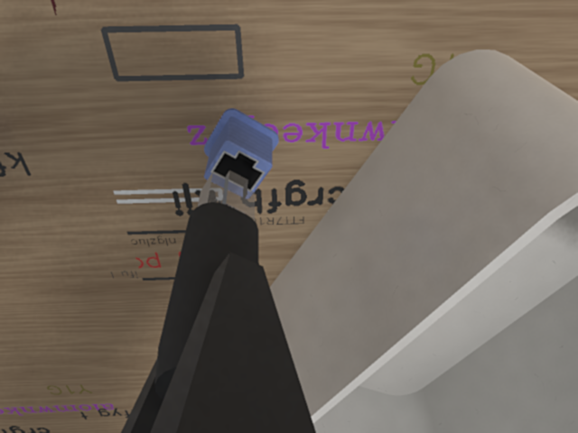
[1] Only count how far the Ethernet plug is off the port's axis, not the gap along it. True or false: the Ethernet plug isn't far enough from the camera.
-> True
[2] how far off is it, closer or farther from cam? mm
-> closer, 3 mm
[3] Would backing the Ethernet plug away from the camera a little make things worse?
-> No
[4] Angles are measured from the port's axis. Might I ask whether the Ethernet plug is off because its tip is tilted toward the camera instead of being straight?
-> No
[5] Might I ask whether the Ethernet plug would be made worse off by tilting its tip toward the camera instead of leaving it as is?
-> No
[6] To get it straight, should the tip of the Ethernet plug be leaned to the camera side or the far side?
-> Lean it 3° to the camera side.
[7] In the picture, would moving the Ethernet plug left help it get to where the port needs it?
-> No
